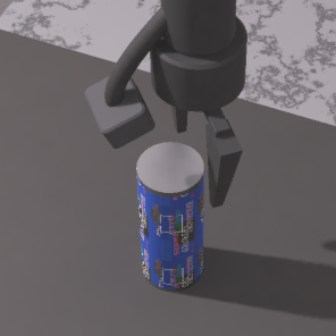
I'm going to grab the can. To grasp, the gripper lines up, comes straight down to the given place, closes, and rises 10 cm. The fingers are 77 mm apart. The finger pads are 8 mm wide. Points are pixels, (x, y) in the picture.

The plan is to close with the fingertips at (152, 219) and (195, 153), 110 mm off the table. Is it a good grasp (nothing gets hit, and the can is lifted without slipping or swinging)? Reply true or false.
true
